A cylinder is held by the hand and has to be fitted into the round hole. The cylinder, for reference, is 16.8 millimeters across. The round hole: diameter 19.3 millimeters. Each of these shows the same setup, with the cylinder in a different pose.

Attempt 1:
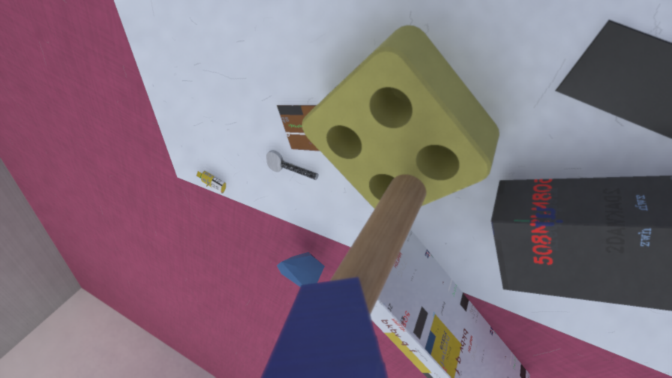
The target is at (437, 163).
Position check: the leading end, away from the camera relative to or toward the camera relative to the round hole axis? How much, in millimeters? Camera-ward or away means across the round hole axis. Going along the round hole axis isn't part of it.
12.9 mm away
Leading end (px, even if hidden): (409, 187)
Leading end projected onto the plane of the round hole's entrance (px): (414, 177)
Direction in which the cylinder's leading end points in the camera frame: [0.44, -0.55, 0.71]

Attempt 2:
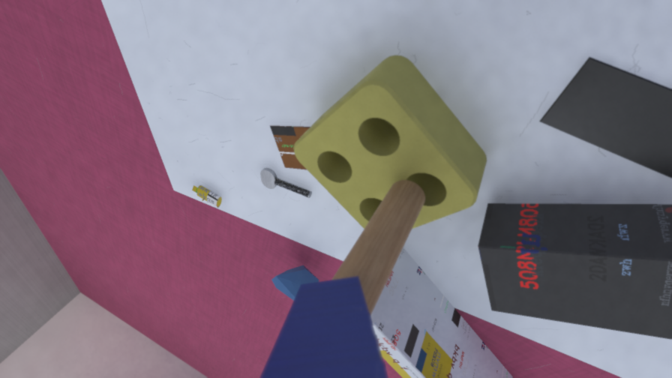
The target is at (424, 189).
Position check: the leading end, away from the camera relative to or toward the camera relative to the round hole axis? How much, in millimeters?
5.3 mm away
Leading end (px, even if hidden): (408, 193)
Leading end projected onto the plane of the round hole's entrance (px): (408, 192)
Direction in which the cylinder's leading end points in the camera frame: [0.44, -0.52, 0.73]

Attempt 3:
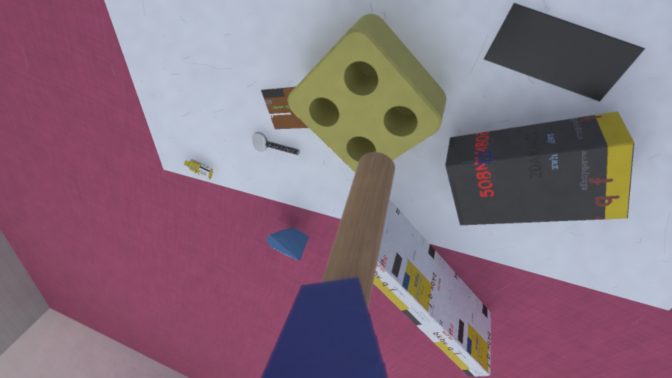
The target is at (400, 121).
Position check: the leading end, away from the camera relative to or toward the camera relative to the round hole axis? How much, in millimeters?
4.4 mm toward
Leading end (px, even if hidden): (377, 164)
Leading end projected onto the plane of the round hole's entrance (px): (398, 113)
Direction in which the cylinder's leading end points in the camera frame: [0.24, -0.68, 0.69]

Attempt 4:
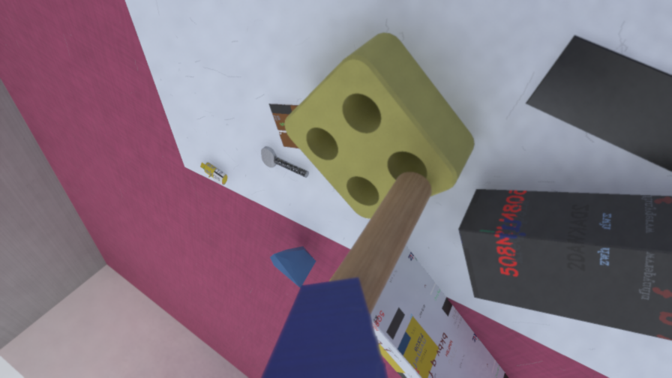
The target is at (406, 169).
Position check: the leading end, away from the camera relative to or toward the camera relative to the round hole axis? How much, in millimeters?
3.5 mm away
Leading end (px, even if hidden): (414, 185)
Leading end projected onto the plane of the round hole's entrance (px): (416, 182)
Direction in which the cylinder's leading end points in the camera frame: [0.47, -0.56, 0.68]

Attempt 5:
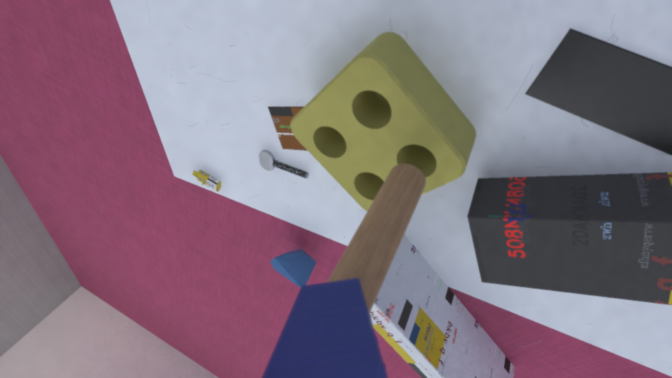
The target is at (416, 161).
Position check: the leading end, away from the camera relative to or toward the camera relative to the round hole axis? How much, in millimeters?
0.0 mm
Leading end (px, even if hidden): (408, 176)
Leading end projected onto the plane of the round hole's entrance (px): (416, 161)
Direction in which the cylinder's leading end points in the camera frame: [0.43, -0.61, 0.67]

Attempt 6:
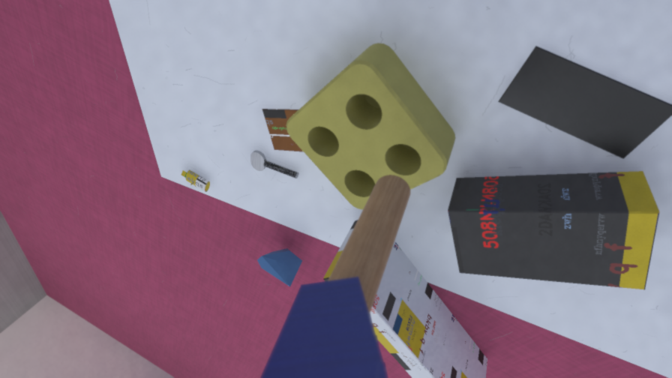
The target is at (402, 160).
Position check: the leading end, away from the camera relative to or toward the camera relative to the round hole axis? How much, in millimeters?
0.7 mm toward
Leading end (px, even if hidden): (393, 188)
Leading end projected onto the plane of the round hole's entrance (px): (406, 160)
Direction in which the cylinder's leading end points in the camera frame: [0.35, -0.55, 0.76]

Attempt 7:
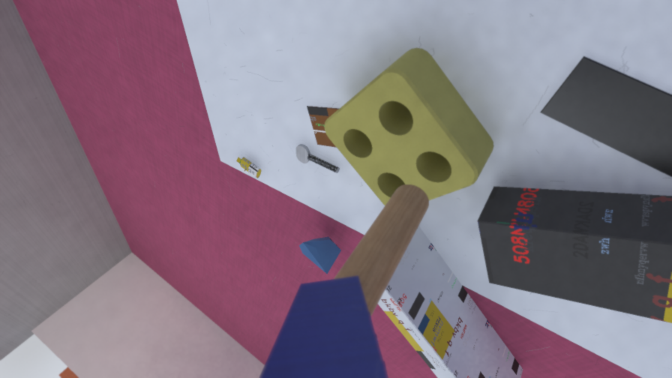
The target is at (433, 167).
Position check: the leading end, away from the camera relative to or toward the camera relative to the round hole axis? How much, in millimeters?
2.5 mm toward
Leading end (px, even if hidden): (412, 198)
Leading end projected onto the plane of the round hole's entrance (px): (435, 164)
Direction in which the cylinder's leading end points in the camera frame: [0.47, -0.49, 0.74]

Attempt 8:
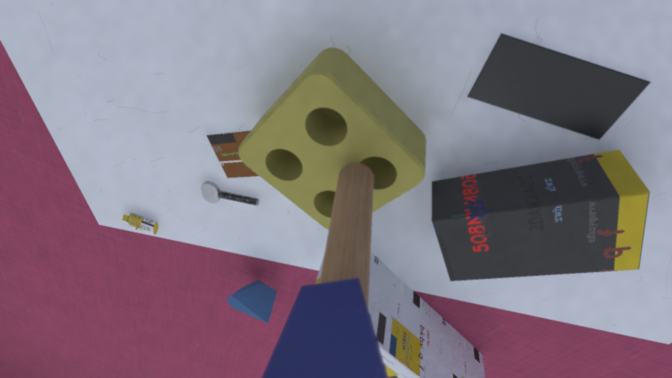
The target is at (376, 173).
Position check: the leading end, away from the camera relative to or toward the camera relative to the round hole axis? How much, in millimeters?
2.7 mm away
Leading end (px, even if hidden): (356, 175)
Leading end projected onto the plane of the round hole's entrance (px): (356, 173)
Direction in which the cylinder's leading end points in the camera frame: [0.11, -0.62, 0.78]
